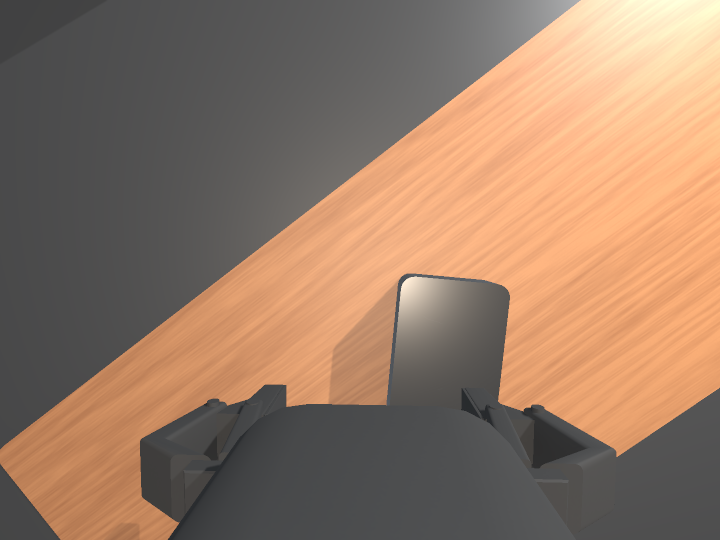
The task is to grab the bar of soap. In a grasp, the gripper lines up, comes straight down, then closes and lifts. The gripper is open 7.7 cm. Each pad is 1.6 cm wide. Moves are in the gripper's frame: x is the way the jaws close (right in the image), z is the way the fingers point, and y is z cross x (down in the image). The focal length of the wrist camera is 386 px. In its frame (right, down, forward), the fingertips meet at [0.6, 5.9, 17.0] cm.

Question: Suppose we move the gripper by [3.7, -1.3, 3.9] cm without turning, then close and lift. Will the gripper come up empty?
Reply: No.

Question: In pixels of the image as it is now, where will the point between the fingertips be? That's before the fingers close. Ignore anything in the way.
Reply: [443, 351]

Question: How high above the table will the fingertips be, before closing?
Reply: 1.6 cm

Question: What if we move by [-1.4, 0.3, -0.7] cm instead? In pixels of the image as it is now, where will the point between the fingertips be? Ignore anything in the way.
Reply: [340, 416]

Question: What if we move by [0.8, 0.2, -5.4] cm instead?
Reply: [400, 484]

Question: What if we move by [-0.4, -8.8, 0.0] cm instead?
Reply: [363, 202]

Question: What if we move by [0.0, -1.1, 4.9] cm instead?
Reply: [373, 350]

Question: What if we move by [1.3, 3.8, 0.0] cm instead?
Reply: [400, 488]

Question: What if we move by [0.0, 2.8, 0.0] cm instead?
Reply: [372, 464]

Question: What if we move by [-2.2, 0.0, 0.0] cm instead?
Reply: [323, 403]
